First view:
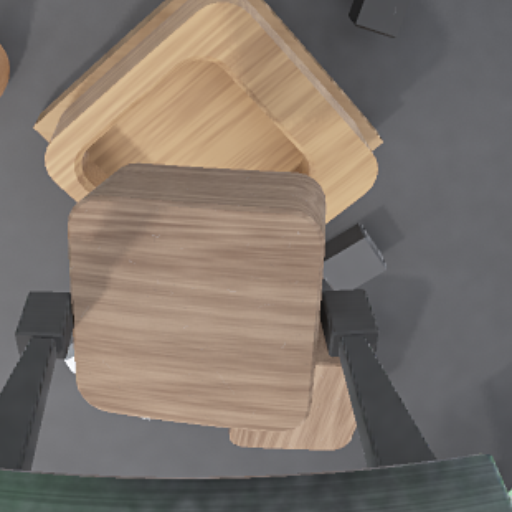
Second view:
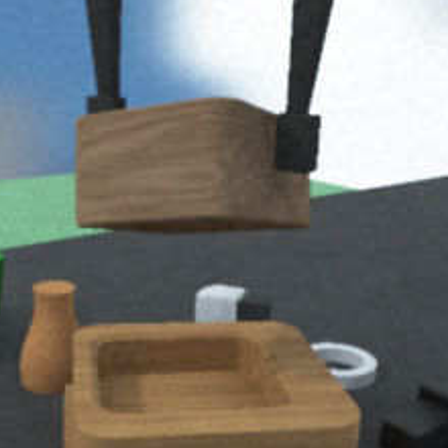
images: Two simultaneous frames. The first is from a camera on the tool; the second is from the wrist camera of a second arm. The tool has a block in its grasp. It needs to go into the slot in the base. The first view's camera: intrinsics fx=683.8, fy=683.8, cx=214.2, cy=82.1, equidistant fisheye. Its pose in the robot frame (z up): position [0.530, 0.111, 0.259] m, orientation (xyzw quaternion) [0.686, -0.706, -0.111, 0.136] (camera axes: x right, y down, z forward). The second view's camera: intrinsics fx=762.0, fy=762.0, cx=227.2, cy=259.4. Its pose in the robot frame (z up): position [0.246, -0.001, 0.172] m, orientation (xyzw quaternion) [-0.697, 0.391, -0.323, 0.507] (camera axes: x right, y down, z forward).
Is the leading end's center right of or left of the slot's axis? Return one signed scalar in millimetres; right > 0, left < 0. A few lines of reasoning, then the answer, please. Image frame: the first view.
Leading end at [214, 269], slot at [196, 172]
Gap along the axis ≈ 45.6 mm
Pushed straight in, it lands at [208, 182]
Its miss has a component of 11.1 px right
Scale that way ≈ 3.28 px/mm
Offset = 11.1 / 3.28 = 3.4 mm
Answer: 3.4

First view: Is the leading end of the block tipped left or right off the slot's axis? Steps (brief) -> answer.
Leading end at [214, 269]
30 mm back along its center line: [190, 323]
If it were straight, that would be at [219, 350]
The difference has a component of 27.8 px left
At about 4.78 px/mm, that's 27.8 / 4.78 = 5.8 mm
Its tail end leans asin(5.8 / 30) = 11° that way, so its leading end points right
Answer: right

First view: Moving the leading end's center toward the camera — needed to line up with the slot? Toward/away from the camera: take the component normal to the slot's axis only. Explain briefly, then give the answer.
The first view: leading end at [214, 269], slot at [196, 172]
The second view: leading end at [197, 227], slot at [187, 366]
Let g be the gap along the axis, d the offset away from the first view's camera, and s the offset to the right in the first view
s ≈ 3.4 mm
In the first view it looks 24.4 mm out along the axis: 0.46 g + 0.89 d - 0.02 s = 24.4
In the second view it looks 39.6 mm out along the axis: 0.91 g - 0.35 d - 0.2 s = 39.6
Solving: g = 45.7 mm, d = 3.8 mm
Answer: yes

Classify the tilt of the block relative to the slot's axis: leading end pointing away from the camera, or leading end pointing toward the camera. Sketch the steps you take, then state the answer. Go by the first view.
Leading end at [214, 269]
30 mm back along its center line: [190, 323]
If it were straight, that would be at [219, 350]
The difference has a component of 24.4 px toward the camera
At about 3.5 px/mm, that's 24.4 / 3.5 = 7.0 mm
Its tail end leans asin(7.0 / 30) = 13° that way, so its leading end points away from the camera
Answer: away

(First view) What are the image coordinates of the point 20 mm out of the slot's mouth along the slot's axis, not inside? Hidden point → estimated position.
[197, 205]

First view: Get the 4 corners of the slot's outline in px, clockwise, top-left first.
[69, 166], [203, 50], [322, 176], [190, 275]

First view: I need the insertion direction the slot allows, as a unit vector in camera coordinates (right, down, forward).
[-0.04, -0.34, 0.94]

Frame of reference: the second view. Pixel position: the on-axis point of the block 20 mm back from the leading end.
[196, 158]

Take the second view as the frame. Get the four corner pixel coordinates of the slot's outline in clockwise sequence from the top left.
[95, 335], [254, 331], [297, 403], [101, 411]

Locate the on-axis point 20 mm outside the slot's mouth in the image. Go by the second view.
[190, 305]

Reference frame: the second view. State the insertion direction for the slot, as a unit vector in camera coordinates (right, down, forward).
[-0.05, 0.96, 0.28]

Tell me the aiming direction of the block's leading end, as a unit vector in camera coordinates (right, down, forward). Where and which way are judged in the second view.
[0.01, 1.00, -0.02]

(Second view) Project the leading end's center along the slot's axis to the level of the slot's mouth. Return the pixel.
[190, 372]

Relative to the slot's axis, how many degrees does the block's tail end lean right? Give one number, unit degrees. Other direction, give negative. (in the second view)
-3

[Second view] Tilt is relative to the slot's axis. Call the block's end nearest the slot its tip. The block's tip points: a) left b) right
b

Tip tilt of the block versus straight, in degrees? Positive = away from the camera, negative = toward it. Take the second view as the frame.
-17°
